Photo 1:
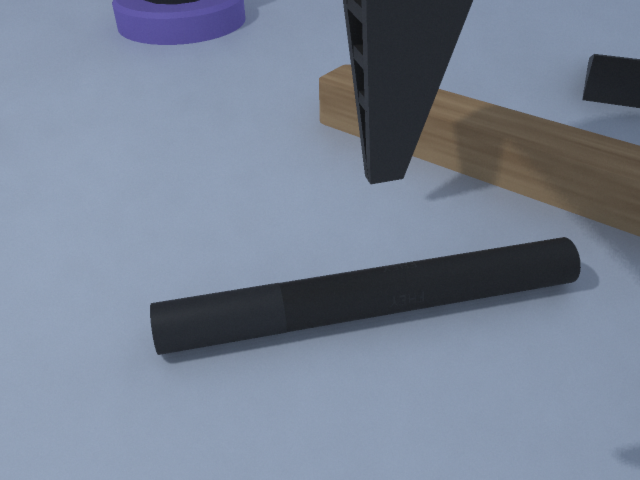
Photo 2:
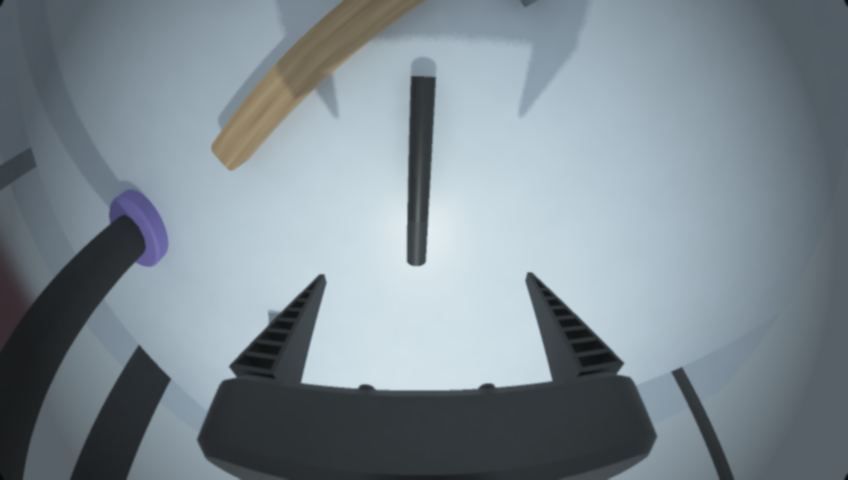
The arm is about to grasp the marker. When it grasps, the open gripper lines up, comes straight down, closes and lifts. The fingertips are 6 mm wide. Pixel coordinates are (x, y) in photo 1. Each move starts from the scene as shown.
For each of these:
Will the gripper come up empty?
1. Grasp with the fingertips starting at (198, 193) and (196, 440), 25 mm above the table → Yes
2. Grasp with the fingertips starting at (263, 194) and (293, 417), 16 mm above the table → Yes
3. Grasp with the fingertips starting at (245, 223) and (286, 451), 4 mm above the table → No
